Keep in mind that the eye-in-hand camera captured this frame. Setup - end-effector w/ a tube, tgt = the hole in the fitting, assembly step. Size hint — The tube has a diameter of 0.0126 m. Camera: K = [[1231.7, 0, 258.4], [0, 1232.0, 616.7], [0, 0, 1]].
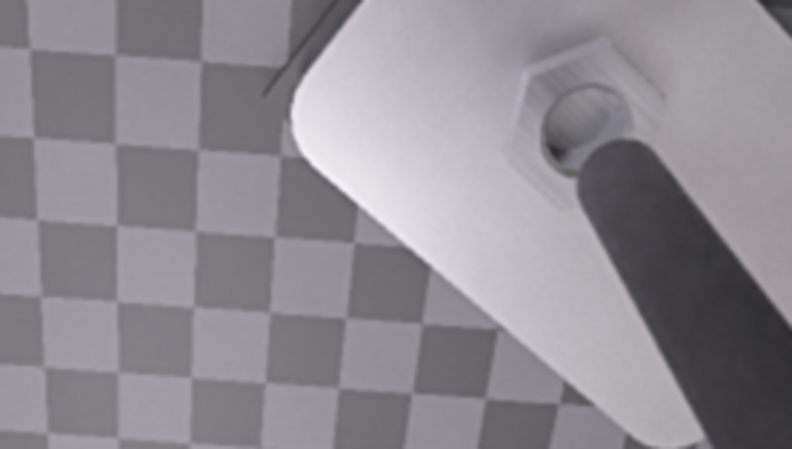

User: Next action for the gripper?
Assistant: It's lined up and straight, so guide it straight in.
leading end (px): (619, 182)
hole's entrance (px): (586, 132)
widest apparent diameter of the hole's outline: 87 px
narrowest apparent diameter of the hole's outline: 74 px
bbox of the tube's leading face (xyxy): [576, 138, 662, 224]
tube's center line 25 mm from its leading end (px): (656, 239)
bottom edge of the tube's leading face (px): (612, 224)
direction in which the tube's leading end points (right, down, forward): [0.04, -0.59, 0.81]
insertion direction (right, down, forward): [0.04, -0.59, 0.81]
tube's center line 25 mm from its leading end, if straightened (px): (656, 239)
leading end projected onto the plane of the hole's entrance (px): (586, 132)
